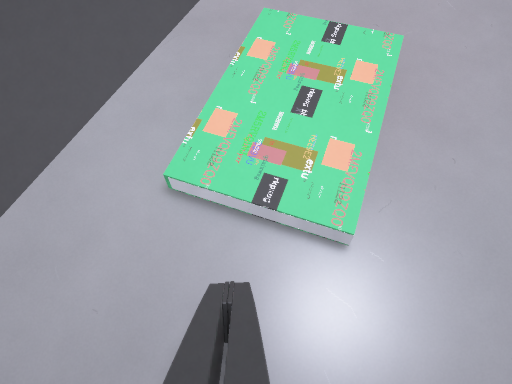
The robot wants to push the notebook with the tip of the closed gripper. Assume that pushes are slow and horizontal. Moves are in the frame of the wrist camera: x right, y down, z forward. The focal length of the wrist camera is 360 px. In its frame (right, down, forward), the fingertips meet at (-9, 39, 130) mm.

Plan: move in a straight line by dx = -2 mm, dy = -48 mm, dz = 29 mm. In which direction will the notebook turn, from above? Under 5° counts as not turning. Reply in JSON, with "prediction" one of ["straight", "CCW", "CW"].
{"prediction": "CW"}

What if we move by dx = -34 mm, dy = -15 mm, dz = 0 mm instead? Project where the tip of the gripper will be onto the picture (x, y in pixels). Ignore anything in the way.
(137, 257)

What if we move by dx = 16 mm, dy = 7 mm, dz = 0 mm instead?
(276, 317)
